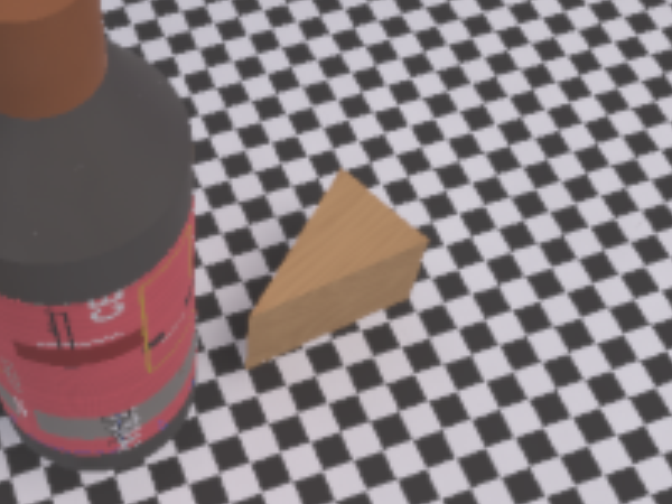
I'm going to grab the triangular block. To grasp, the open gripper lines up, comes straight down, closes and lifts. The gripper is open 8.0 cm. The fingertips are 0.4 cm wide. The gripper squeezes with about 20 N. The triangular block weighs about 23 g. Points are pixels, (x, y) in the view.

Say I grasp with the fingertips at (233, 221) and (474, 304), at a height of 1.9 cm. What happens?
It's held firmly, and lifts cleanly.
